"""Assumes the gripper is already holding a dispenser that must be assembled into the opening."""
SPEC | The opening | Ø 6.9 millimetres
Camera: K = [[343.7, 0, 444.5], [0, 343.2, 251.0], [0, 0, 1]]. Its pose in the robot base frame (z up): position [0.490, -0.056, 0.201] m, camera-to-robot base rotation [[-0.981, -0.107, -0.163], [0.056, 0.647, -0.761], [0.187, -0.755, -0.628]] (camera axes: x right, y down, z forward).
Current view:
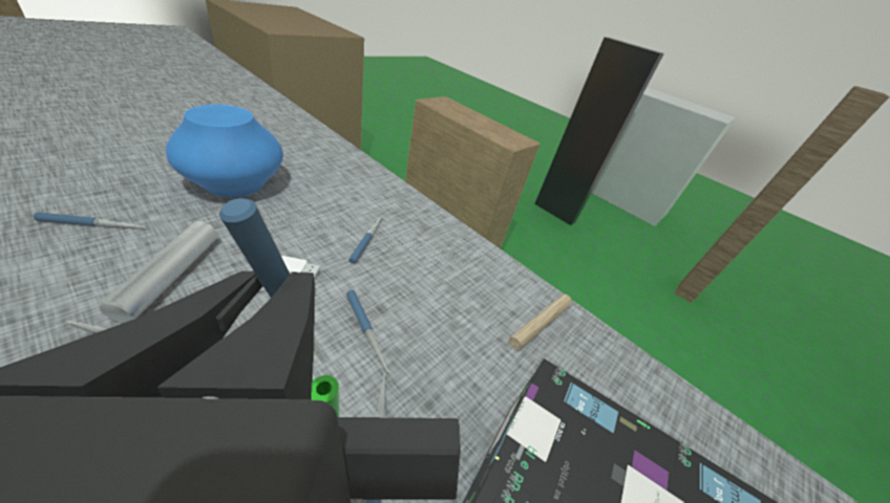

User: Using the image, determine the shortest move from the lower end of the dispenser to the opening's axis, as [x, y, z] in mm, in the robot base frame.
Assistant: [-0.4, 2.3, 0.0]

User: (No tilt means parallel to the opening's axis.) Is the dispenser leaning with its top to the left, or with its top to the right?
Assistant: Top to the left

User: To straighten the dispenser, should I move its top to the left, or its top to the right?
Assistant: Top to the right

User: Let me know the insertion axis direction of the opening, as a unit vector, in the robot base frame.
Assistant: [0.00, 0.00, -1.00]

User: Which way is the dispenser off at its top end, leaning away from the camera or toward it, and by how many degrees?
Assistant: Toward the camera, 6.0°

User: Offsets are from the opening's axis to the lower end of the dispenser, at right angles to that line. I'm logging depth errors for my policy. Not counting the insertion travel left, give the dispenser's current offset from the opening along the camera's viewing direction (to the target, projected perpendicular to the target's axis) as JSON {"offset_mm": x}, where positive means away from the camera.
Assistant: {"offset_mm": 2.4}

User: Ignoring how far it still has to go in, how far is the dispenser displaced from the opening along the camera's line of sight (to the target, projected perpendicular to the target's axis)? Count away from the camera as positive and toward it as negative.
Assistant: +2.4 mm

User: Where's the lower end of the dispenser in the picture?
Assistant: (322, 361)

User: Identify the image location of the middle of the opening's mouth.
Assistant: (323, 388)

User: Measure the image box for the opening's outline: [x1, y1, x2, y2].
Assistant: [315, 381, 332, 395]

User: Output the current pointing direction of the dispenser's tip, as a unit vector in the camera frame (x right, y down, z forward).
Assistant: [-0.03, 0.66, 0.75]

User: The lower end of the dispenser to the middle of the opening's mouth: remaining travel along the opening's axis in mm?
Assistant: 18.0 mm

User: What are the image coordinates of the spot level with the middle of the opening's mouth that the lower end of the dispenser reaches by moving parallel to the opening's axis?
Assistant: (324, 383)

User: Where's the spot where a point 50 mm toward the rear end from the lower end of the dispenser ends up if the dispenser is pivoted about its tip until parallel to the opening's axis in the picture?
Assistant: (317, 276)

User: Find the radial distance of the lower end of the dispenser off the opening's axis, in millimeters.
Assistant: 2.4 mm
